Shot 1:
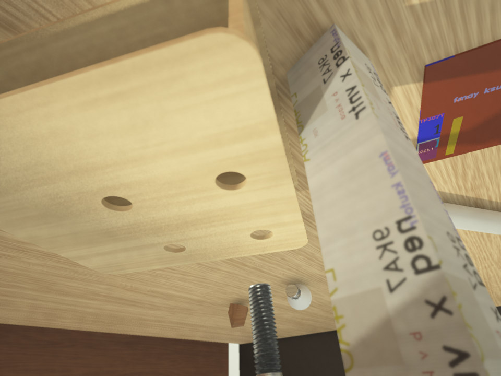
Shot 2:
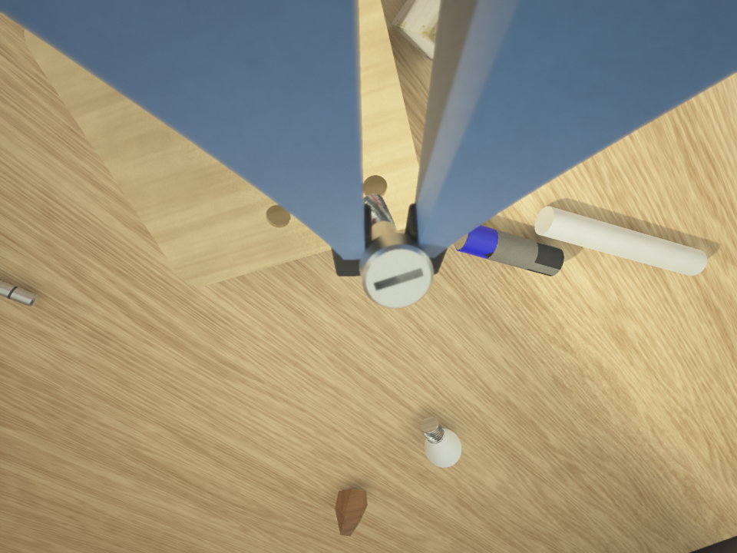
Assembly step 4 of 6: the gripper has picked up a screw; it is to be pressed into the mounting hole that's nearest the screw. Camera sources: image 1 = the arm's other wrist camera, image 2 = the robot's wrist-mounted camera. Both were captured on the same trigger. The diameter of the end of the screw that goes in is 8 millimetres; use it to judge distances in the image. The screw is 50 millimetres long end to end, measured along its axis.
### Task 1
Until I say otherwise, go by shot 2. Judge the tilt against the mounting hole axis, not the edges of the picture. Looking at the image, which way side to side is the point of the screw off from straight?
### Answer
Left
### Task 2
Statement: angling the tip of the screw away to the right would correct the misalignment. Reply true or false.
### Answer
true
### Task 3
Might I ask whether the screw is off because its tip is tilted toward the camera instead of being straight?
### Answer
No
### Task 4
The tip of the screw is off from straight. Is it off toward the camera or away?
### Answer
away
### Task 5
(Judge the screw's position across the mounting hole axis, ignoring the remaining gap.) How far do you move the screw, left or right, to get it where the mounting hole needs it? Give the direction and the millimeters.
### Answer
1.8 mm right
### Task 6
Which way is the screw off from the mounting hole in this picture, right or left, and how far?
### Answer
Left, 1.8 mm
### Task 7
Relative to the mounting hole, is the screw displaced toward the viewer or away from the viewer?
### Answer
Toward the viewer
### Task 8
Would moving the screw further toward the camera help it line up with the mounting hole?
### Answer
No
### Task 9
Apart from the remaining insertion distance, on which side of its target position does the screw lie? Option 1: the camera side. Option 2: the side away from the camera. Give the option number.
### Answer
1
